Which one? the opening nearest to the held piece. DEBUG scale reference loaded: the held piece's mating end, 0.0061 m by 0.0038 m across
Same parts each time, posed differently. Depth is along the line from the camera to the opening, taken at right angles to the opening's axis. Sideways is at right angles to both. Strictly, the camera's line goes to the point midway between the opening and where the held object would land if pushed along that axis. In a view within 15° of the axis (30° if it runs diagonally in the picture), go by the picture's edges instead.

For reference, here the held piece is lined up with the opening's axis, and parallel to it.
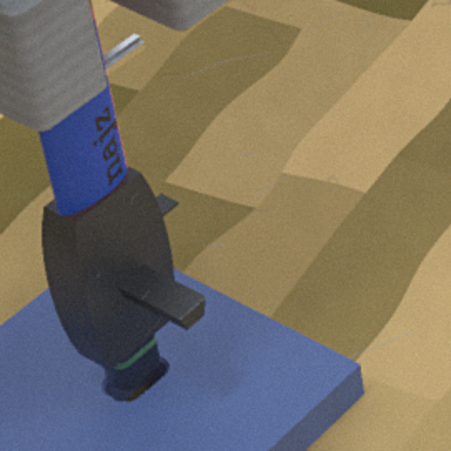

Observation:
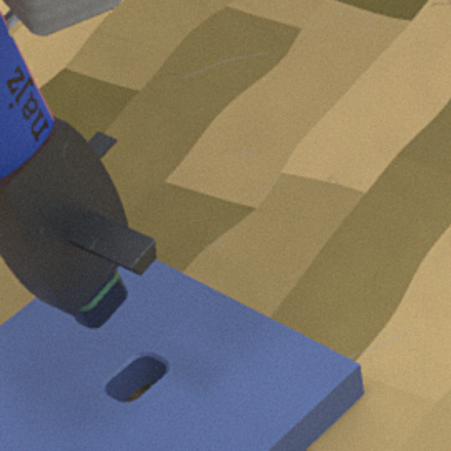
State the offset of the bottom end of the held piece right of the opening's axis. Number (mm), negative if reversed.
-2
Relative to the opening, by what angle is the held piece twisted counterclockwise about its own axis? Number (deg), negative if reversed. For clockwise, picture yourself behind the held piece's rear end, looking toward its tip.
3
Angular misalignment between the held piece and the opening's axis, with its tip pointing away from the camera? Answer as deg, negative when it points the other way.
7
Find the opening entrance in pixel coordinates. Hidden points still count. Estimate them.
(135, 376)

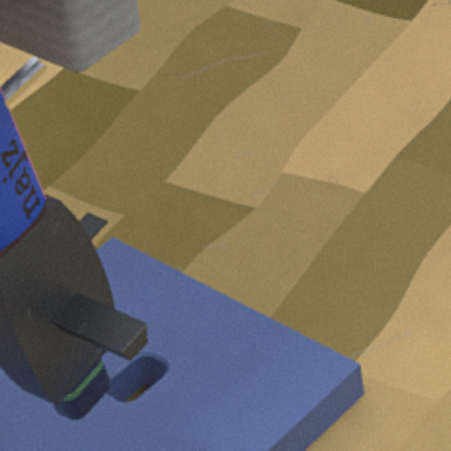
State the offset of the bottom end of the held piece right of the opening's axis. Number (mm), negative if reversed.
-6
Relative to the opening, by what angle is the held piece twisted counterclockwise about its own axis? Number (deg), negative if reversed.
4
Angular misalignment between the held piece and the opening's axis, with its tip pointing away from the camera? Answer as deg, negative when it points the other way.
4
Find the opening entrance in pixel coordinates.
(135, 376)

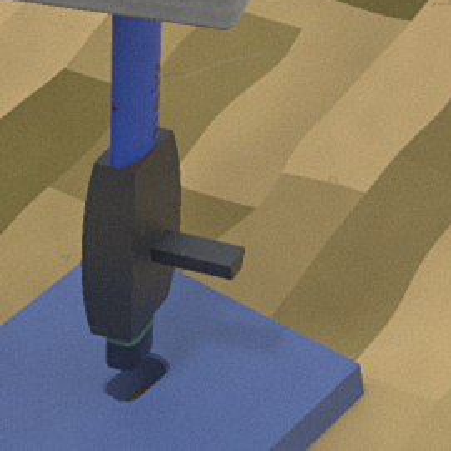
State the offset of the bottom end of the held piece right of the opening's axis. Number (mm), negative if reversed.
0
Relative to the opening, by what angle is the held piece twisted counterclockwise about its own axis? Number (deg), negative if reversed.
21
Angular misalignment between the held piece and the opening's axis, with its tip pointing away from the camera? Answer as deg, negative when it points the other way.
-7
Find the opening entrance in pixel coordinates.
(135, 376)

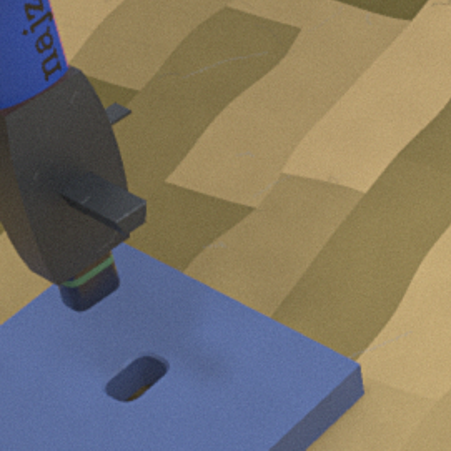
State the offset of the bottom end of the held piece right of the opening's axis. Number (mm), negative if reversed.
-2
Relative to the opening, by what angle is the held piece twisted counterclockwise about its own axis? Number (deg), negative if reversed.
-5
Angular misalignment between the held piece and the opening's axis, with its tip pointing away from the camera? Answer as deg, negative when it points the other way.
-5
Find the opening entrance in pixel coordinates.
(135, 376)

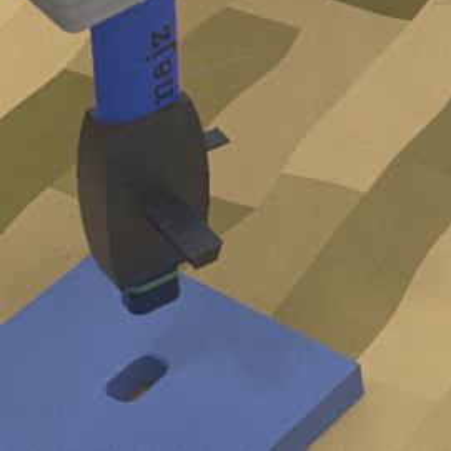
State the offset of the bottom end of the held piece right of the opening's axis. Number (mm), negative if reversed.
3
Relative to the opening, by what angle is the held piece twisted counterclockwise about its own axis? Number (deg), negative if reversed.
-15
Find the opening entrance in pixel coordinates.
(135, 376)
